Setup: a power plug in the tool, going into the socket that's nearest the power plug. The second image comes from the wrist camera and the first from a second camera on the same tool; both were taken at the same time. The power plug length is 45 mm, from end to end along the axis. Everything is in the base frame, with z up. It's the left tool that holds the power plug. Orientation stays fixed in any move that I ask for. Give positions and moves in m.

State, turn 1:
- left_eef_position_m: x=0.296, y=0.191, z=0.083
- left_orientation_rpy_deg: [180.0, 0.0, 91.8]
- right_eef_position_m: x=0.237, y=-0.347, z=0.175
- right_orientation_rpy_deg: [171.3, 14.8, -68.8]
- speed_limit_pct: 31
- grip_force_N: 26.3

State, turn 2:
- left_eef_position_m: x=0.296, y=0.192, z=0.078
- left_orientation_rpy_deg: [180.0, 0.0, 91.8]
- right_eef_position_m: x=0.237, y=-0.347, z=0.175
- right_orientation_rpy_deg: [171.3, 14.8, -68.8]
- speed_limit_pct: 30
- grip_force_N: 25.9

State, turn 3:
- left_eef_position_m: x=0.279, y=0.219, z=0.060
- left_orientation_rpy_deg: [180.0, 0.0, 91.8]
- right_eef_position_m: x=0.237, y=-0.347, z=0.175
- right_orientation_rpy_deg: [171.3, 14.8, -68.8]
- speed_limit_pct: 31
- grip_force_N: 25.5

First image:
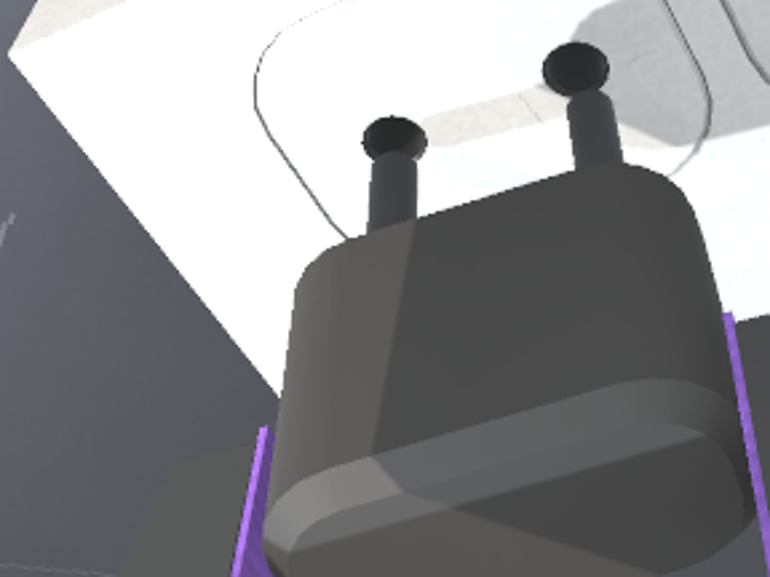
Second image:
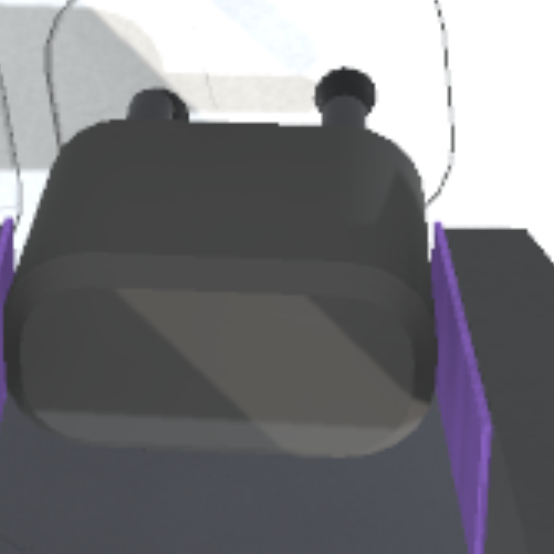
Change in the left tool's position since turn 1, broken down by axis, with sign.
x=-0.017, y=0.028, z=-0.023
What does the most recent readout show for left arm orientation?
[180.0, 0.0, 91.8]
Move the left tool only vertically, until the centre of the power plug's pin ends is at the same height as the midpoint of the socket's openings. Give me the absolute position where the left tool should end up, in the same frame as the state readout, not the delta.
x=0.279, y=0.219, z=0.057
